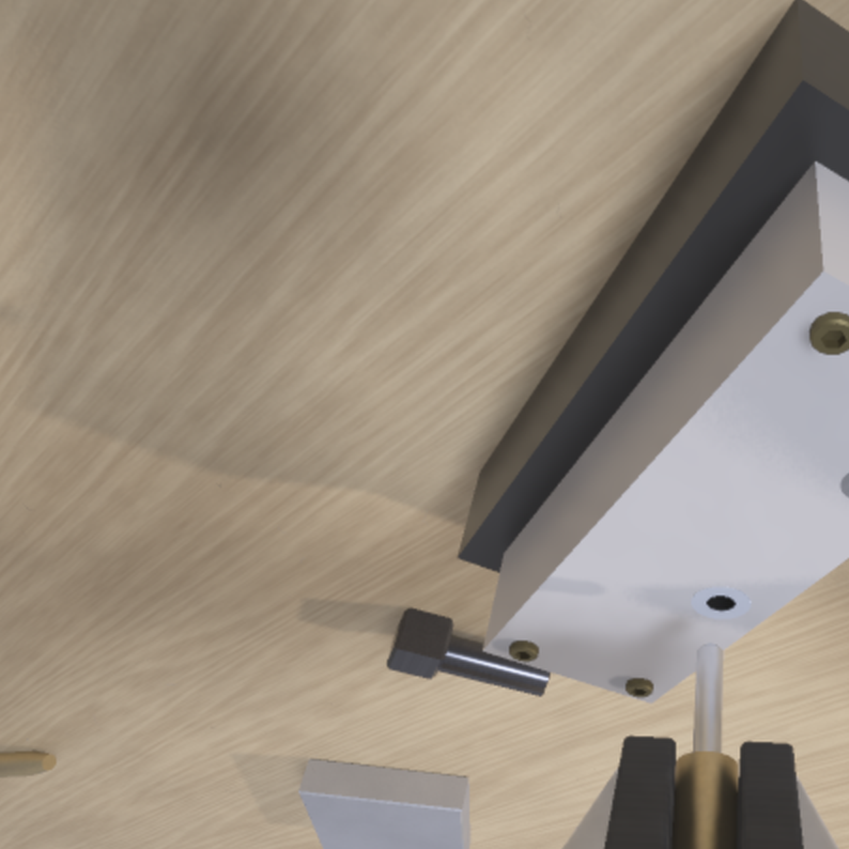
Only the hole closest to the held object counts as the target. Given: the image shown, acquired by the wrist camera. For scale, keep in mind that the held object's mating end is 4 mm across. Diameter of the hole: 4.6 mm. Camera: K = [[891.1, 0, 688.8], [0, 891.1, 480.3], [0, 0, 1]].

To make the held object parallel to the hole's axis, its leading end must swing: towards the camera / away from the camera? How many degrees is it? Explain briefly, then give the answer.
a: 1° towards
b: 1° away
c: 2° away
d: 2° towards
If it were straight, the held object would be seen about 61° from end-on
It's seen about 59° from end-on
Its tail end leans 61 - 59 = 2° towards the camera, so its leading end points away from the camera
So: d

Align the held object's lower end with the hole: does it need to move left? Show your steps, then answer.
Leading end at (710, 648), hole at (721, 603)
Gap along the axis ≈ 7.9 mm
Pushed straight in, it lands at (712, 603)
Its miss has a component of 8.9 px left
Scale that way ≈ 6.49 px/mm
Offset = 8.9 / 6.49 = 1.4 mm
So: No

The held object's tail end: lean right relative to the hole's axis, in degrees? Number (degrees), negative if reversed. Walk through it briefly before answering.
Leading end at (710, 648)
20 mm back along its center line: (706, 779)
If it were straight, that would be at (705, 780)
The difference has a component of 1.1 px right
At about 7.47 px/mm, that's 1.1 / 7.47 = 0.1 mm
Its tail end leans asin(0.1 / 20) = 0° that way
So: 0
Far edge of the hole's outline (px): (720, 610)
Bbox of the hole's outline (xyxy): [706, 595, 735, 611]
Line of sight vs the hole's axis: 58°
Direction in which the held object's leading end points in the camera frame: [0.04, -0.75, 0.66]
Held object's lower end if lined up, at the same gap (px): (719, 648)
